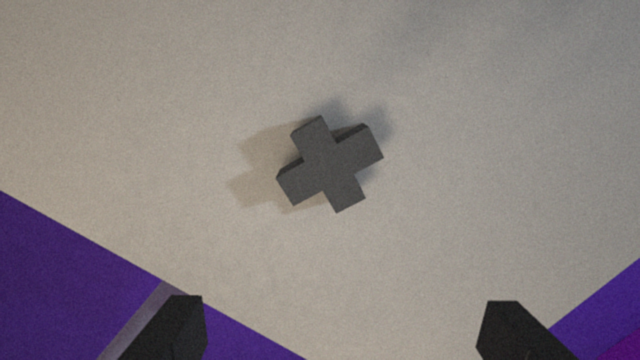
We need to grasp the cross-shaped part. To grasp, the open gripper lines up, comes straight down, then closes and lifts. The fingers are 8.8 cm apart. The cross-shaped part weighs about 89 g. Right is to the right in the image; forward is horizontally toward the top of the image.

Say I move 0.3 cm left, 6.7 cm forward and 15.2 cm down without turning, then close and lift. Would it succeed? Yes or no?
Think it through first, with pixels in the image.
Open fingertips: (268, 95) and (380, 98)
Their height above the table: 0.8 cm
Way in: clear.
Between the pads: nothing. They close 0.4 cm to the side of it.
Answer: No
